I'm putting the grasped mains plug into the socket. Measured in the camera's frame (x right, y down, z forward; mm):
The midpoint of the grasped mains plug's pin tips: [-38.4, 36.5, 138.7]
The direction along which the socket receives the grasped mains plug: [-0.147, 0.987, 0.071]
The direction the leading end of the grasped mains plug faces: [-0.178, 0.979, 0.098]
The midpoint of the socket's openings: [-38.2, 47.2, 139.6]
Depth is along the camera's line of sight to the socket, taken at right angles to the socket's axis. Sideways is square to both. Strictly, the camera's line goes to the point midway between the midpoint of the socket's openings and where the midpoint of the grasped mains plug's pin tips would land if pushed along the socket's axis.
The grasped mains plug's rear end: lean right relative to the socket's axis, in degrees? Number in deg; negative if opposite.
1.4
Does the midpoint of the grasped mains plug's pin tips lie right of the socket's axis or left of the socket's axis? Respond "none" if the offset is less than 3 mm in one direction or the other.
none
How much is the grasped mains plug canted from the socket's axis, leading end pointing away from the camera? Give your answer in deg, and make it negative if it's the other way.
1.9
